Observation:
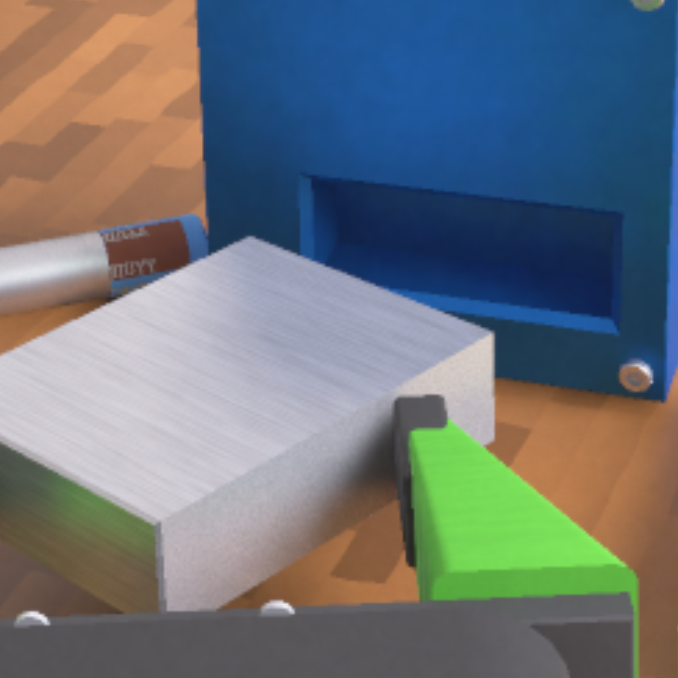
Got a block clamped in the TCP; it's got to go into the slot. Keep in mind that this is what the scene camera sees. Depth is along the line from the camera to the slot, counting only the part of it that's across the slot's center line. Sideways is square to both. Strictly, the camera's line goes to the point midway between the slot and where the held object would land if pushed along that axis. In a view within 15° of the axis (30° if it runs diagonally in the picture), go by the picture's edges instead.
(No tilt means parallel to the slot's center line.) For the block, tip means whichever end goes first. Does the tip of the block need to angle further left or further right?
Further left
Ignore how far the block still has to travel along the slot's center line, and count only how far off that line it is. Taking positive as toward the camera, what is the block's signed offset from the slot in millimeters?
-3 mm
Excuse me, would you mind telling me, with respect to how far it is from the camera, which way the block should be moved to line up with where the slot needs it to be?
Nearer the camera
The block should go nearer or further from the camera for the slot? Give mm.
Nearer, 3 mm.
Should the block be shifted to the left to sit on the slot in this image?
No
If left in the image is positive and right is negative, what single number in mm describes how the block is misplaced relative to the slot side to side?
+7 mm
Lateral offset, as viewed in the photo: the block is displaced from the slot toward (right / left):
Left
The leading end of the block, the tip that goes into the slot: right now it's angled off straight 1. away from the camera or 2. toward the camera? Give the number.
2
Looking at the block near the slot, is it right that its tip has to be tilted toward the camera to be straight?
No
